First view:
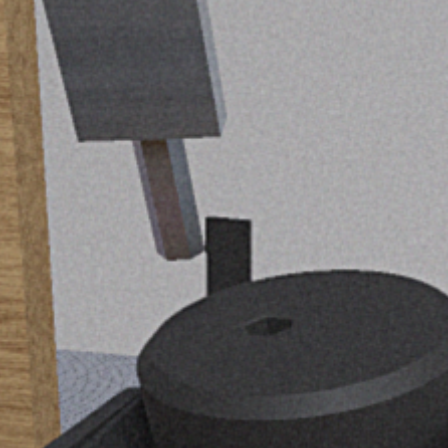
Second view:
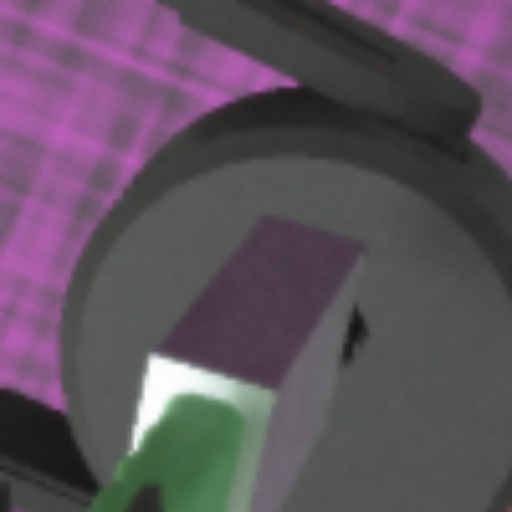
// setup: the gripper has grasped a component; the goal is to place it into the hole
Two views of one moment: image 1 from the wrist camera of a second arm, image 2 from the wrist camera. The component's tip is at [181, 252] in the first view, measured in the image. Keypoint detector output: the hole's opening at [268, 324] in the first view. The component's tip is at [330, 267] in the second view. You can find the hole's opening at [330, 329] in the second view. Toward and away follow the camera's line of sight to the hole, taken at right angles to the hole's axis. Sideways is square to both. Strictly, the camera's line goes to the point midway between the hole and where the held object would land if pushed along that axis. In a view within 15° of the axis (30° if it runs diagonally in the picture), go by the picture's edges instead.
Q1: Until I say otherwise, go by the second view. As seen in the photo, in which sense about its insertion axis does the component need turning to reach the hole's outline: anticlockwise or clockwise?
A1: clockwise
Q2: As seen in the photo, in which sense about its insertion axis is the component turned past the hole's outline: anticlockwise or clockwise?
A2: anticlockwise
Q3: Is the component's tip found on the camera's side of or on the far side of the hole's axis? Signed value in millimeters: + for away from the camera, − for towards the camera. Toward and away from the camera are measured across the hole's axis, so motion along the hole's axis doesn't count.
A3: -7.5
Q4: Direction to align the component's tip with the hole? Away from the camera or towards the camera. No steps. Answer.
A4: away
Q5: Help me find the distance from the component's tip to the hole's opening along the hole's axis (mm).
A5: 10.0
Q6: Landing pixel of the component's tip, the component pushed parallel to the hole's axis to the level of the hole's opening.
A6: [345, 234]
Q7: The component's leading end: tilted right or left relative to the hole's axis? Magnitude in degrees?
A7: 3 degrees right
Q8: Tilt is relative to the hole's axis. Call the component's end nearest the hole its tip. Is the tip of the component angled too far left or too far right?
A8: Too far right
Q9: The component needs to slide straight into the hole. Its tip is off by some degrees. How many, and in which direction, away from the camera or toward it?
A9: 2 degrees, toward the camera.
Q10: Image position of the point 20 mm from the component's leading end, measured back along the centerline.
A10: [277, 347]
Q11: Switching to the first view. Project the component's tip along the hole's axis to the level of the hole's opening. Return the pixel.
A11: [200, 333]
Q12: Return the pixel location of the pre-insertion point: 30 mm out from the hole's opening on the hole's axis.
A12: [216, 62]
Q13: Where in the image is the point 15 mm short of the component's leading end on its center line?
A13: [153, 119]
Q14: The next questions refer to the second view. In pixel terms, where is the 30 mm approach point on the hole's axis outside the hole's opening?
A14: [280, 450]
